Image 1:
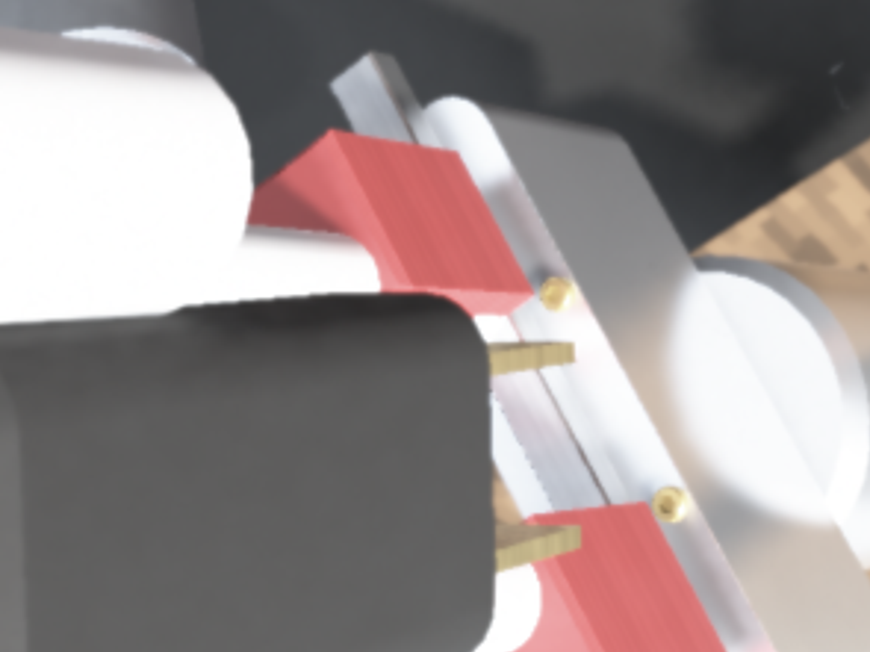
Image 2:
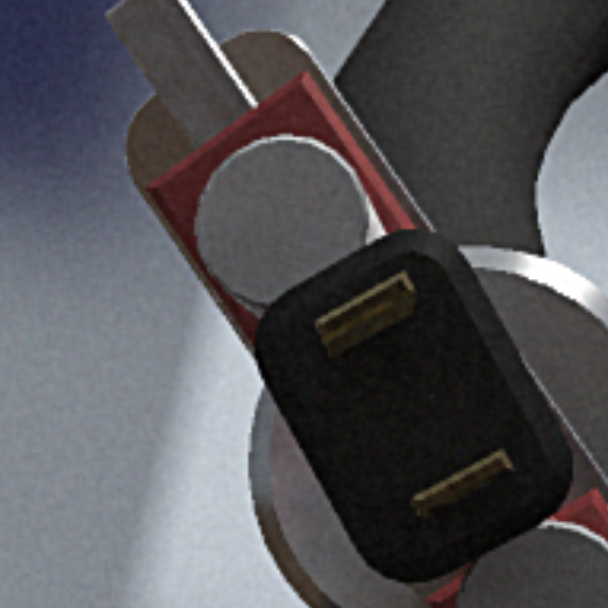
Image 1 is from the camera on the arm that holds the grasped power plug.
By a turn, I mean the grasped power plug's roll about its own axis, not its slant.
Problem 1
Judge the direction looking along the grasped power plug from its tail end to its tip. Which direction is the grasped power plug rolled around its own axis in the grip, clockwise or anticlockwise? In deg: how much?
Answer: 5° anticlockwise
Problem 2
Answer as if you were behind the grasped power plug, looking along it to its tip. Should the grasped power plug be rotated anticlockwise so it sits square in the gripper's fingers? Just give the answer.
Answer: no
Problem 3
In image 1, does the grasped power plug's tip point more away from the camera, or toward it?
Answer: away
